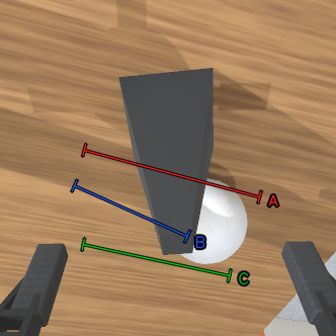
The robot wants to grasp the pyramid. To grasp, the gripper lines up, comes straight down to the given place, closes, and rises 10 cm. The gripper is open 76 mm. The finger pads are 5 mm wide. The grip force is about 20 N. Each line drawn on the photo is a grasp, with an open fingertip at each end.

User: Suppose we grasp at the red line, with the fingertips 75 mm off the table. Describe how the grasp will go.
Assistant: It slips out as the fingers close.
